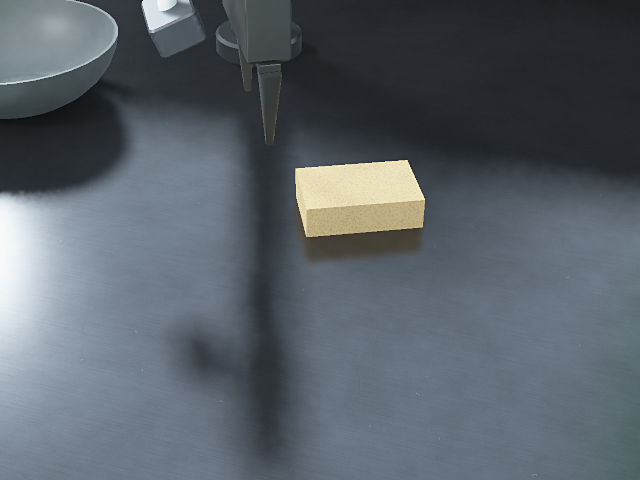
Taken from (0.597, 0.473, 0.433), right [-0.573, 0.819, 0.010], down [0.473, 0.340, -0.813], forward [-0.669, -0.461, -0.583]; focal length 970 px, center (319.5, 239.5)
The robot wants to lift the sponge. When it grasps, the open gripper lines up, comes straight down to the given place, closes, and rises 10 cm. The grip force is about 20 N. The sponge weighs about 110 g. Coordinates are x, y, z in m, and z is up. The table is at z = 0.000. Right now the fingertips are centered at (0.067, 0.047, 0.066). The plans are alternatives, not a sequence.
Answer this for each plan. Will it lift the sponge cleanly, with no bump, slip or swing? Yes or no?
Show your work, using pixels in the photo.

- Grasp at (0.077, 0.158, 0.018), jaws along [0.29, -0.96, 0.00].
Open fingertips: (312, 209) and (423, 230)
Their height above the table: 0.018 m
Way in: a finger hits the sponge at (312, 199).
Answer: No

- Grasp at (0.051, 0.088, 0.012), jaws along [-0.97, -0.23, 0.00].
Open fingertips: (291, 209) and (331, 156)
Their height above the table: 0.012 m
Way in: clear.
The fingers overlap it by 0.014 m from their tips.
They meet a corner or a slope.
That's too steep for friction to hold.
Answer: No
